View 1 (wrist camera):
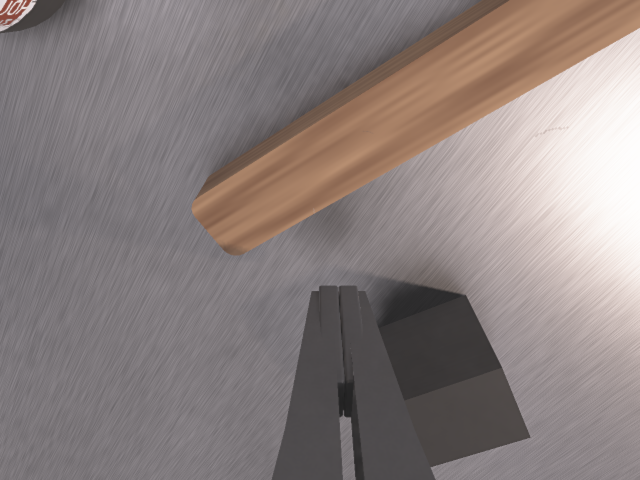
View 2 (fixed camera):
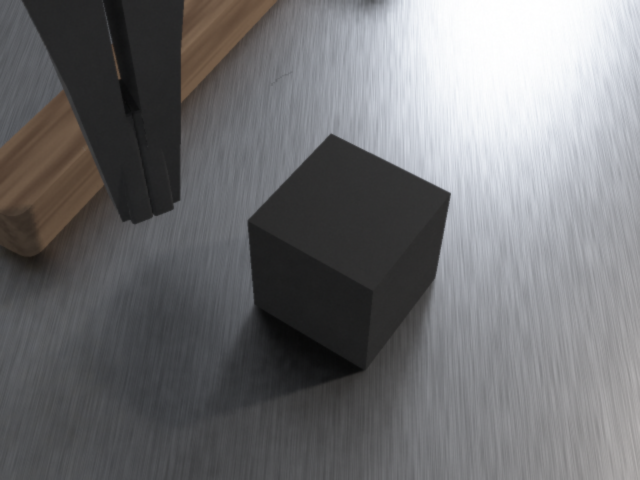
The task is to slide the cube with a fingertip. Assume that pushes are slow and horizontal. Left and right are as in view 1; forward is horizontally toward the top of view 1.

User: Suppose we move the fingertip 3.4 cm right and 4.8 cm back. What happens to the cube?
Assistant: It slides, and turns counterclockwise by about 35° (seen from above).
